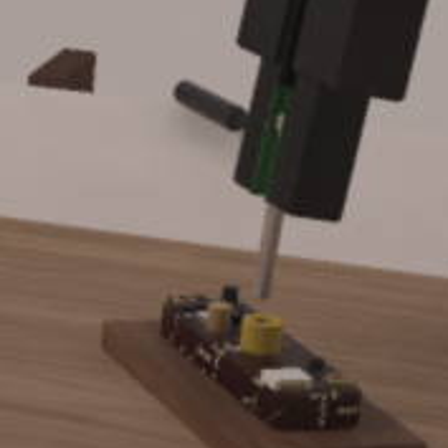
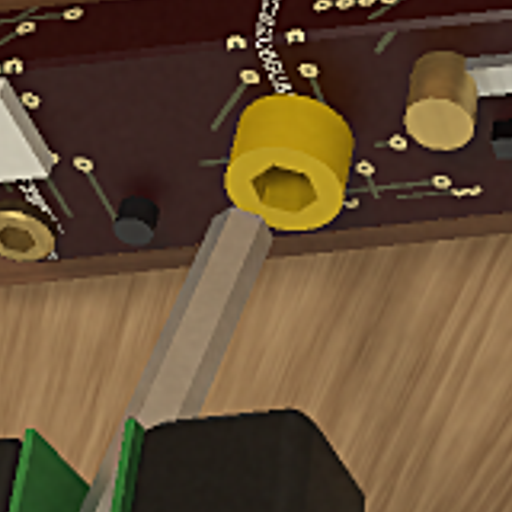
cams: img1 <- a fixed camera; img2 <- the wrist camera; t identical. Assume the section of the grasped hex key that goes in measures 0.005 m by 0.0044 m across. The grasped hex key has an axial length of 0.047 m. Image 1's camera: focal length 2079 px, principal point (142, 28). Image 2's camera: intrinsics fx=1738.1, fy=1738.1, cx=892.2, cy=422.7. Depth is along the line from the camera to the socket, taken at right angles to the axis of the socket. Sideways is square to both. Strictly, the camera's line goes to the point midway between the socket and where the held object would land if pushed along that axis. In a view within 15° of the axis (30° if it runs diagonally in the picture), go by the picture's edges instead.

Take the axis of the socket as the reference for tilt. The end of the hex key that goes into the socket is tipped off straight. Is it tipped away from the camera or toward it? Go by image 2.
toward
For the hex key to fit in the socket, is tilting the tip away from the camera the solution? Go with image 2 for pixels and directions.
Yes
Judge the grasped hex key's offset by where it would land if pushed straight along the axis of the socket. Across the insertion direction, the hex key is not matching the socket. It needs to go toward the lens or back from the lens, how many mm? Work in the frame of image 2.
Back from the lens, 1.1 mm.
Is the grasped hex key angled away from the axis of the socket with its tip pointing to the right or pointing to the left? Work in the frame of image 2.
right
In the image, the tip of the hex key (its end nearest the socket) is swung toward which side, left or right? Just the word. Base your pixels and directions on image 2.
right
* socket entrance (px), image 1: (263, 320)
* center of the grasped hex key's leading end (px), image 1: (260, 296)
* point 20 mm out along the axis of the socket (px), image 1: (271, 241)
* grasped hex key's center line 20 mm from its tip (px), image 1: (273, 220)
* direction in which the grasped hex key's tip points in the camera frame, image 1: [-0.14, 0.95, 0.29]
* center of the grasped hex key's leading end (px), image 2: (245, 225)
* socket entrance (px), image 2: (284, 189)
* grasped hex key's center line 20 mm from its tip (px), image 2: (165, 406)
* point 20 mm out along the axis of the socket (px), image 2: (247, 358)
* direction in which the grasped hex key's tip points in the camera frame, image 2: [0.08, -0.78, 0.62]
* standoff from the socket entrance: 6.5 mm
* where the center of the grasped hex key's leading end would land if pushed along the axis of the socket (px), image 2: (257, 173)
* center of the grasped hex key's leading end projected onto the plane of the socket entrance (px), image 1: (257, 322)
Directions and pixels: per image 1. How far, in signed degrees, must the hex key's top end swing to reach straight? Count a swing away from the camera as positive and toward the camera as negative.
+7.7°
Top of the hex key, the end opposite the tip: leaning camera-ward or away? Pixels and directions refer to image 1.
Camera-ward
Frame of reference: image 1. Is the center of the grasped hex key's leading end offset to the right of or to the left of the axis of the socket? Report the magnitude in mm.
left, 1.2 mm
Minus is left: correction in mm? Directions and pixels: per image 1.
1.2 mm
